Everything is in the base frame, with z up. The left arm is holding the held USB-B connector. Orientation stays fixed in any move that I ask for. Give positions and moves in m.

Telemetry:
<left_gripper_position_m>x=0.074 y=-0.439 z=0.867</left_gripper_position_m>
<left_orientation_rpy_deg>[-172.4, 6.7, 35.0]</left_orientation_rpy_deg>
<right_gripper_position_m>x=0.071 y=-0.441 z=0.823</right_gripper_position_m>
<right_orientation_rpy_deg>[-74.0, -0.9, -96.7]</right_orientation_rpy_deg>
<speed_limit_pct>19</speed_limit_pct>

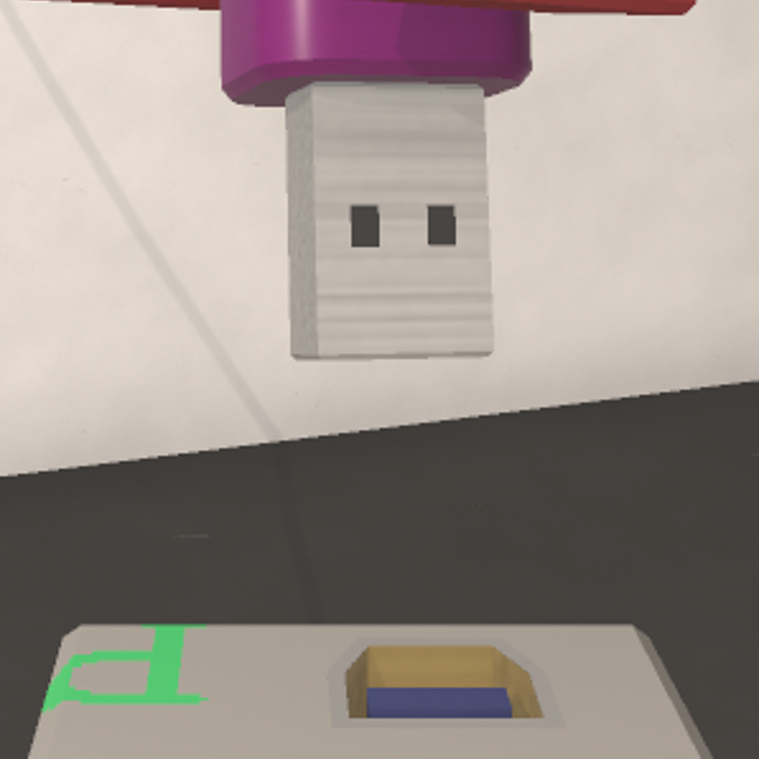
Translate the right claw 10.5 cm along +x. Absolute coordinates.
x=0.176 y=-0.441 z=0.823
